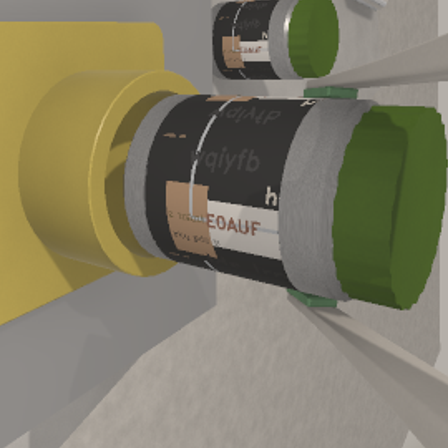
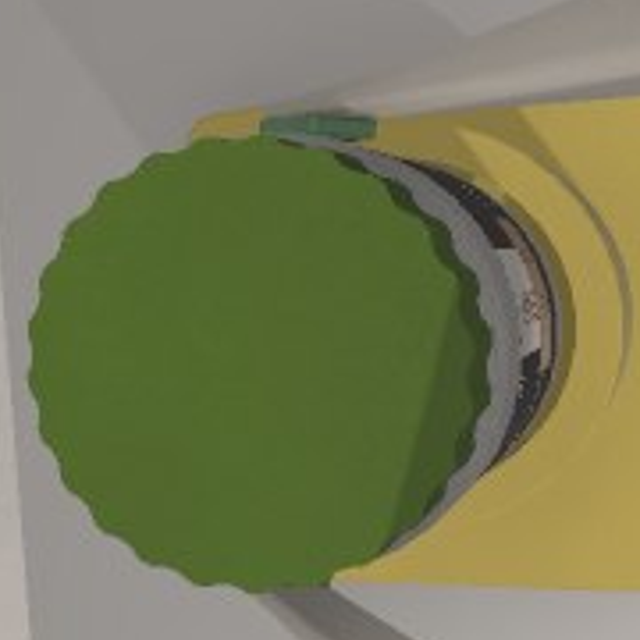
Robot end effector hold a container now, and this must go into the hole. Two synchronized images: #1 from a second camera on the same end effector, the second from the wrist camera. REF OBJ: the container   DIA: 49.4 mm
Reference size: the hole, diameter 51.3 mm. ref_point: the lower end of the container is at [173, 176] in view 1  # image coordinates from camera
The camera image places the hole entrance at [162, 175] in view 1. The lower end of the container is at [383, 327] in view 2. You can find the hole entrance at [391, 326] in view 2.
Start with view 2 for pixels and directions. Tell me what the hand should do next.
It's lined up and straight, so guide it straight in.
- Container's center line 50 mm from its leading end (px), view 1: [332, 197]
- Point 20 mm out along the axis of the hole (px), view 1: [217, 182]
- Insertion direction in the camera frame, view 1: [-0.79, -0.11, 0.60]
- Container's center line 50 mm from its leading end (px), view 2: [289, 350]
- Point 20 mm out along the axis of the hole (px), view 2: [360, 334]
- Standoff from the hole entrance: 3.8 mm
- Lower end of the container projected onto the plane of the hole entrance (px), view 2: [388, 326]
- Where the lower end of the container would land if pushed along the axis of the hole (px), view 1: [163, 175]
